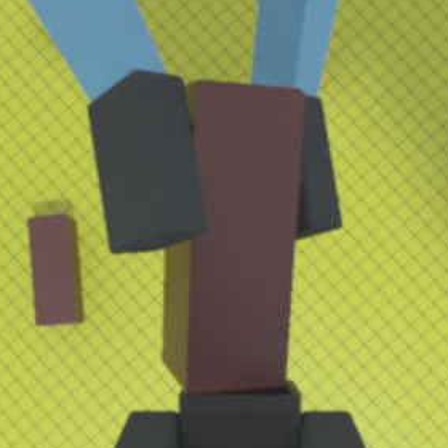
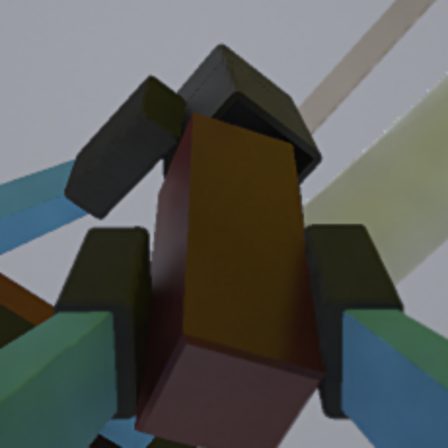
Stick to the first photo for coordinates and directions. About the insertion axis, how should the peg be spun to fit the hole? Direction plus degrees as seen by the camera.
CW 20°

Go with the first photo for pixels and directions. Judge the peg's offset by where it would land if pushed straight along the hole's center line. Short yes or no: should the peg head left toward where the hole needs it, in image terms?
No

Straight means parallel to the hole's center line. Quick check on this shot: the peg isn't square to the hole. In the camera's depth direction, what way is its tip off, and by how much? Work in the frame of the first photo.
Away from the camera, 11°

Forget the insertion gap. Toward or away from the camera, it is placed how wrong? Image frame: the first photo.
Too much toward the camera

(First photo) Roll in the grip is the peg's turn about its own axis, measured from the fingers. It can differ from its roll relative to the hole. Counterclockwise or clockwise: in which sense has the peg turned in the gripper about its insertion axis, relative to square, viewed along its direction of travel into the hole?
Clockwise

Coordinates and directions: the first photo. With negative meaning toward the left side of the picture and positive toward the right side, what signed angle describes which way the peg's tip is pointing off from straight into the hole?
-3°

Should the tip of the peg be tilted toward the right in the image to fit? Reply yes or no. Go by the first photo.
yes

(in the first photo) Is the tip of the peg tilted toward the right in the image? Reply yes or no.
no
